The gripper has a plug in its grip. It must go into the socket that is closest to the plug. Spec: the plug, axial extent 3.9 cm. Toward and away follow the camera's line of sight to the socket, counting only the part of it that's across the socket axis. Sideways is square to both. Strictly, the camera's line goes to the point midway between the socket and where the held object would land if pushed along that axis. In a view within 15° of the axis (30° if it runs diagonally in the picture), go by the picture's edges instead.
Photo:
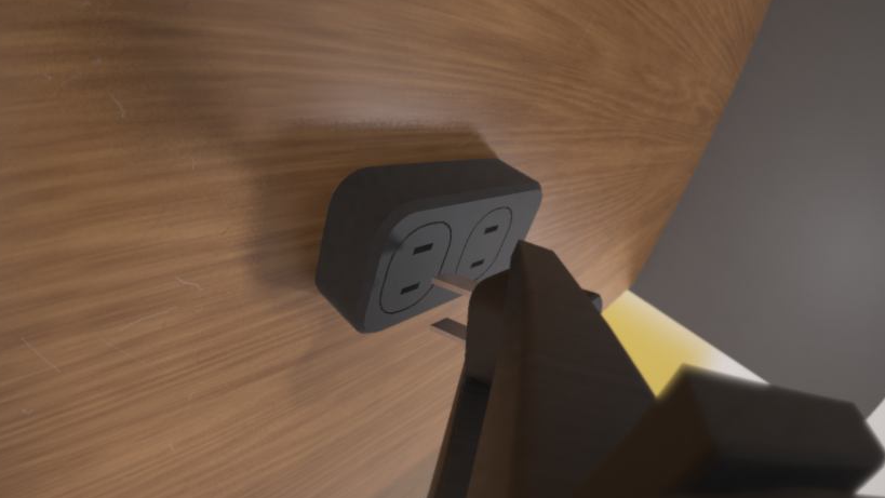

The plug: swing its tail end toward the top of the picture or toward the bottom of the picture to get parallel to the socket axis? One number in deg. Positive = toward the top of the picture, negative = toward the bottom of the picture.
-14
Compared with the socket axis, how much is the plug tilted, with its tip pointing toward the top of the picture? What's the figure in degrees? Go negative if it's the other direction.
-14
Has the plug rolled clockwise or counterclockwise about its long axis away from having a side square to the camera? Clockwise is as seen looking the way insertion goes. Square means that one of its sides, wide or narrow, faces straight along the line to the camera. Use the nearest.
counterclockwise
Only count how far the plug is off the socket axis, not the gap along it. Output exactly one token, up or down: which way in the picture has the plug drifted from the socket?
down
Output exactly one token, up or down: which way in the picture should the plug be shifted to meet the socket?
up
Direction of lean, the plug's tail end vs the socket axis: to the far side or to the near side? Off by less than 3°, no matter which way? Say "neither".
near side
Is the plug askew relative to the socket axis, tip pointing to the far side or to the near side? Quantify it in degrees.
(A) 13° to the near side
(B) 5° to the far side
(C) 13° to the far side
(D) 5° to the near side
C
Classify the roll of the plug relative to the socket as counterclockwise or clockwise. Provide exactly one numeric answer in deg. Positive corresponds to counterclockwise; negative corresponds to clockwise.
0
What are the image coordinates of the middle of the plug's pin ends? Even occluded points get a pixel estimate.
[438, 300]
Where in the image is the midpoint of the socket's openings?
[416, 269]
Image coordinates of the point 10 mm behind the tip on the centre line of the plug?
[469, 313]
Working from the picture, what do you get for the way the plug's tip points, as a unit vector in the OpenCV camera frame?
[-0.82, -0.21, 0.53]
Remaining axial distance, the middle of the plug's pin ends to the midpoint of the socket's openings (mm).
9.8 mm
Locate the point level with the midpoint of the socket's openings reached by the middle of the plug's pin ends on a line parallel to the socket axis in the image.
[411, 278]
